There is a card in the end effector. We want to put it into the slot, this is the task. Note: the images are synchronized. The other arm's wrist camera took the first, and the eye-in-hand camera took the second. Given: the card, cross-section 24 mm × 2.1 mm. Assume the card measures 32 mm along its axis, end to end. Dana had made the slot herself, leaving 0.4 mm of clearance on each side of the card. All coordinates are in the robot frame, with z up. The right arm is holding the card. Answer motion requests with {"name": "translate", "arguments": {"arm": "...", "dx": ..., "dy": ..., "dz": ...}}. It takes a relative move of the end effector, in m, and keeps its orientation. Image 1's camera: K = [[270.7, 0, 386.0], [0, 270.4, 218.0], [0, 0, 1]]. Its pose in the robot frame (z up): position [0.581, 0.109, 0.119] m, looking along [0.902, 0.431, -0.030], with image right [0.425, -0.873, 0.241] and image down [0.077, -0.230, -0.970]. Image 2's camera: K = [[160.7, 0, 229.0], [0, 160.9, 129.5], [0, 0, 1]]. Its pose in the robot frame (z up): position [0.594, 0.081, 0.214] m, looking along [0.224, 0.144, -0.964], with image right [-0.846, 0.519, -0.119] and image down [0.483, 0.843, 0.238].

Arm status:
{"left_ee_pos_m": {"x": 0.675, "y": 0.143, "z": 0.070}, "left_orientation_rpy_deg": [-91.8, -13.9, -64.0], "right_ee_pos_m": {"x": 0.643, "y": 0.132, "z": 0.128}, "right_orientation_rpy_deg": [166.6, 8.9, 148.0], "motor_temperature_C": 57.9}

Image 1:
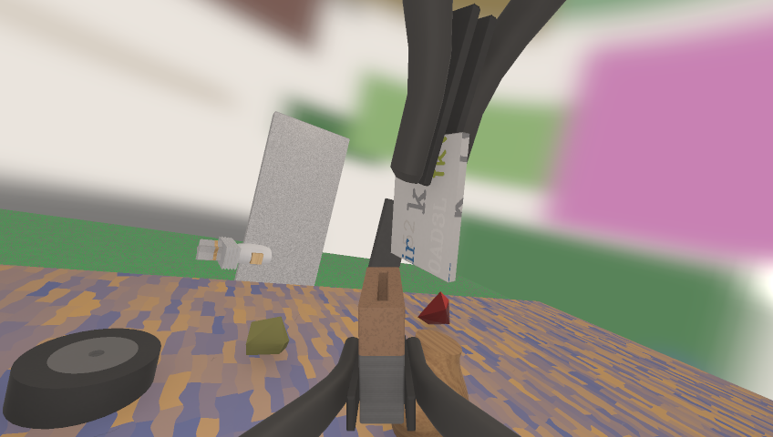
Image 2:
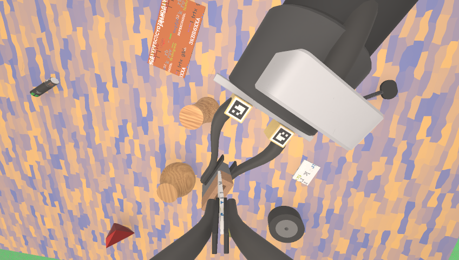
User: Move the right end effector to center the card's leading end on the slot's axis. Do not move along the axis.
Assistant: {"name": "translate", "arguments": {"arm": "right", "dx": 0.011, "dy": 0.016, "dz": -0.001}}
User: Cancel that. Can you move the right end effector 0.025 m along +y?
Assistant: {"name": "translate", "arguments": {"arm": "right", "dx": 0.000, "dy": 0.025, "dz": 0.000}}
